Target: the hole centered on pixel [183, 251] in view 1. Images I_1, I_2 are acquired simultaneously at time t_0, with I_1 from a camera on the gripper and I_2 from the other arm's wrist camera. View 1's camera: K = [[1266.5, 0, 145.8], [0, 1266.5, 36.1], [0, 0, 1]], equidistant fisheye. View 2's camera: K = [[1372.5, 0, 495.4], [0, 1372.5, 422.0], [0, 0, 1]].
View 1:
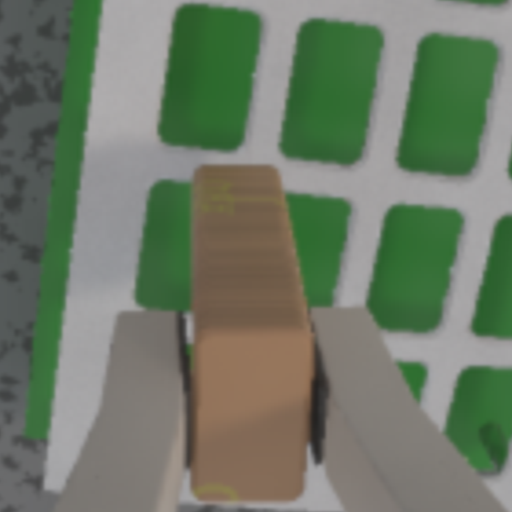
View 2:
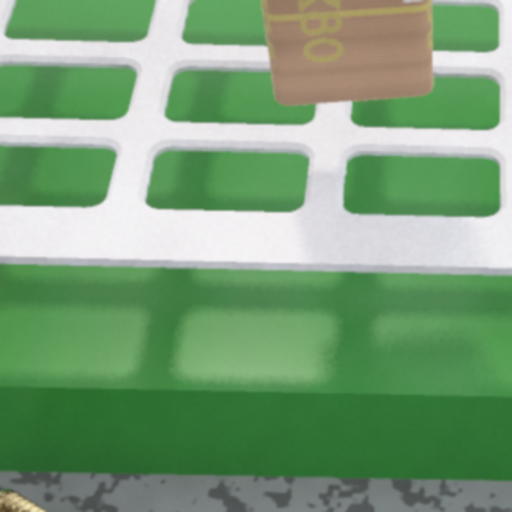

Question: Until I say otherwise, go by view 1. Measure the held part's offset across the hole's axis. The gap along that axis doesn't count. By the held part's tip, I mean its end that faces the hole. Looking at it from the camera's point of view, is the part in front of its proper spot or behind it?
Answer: front
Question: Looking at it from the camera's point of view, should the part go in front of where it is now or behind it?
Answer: behind
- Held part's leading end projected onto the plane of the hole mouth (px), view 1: (225, 196)
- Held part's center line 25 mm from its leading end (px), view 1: (240, 300)
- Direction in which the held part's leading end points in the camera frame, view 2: [-0.03, 0.56, 0.83]
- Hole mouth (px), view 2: (422, 179)
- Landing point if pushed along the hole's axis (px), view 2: (356, 154)
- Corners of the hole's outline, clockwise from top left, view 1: (150, 179), (237, 188), (215, 319), (131, 311)
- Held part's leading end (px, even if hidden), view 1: (235, 233)
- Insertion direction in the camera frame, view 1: [-0.04, -0.24, 0.97]
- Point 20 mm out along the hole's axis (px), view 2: (421, 77)
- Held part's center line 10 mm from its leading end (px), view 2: (348, 20)
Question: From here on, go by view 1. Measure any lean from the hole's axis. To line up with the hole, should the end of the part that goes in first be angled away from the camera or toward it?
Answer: toward
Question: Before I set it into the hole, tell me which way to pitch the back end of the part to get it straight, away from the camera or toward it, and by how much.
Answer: Away from the camera by 2°
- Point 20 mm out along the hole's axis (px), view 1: (192, 301)
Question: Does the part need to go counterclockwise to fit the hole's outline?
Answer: No
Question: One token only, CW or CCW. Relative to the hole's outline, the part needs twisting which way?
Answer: CW
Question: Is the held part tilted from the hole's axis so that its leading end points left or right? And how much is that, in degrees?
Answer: 4° right
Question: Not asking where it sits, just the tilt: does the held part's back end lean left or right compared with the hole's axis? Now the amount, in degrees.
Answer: 4° left
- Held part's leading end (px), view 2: (352, 73)
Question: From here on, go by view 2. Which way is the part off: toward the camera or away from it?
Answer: Away from the camera, 6.4 mm.
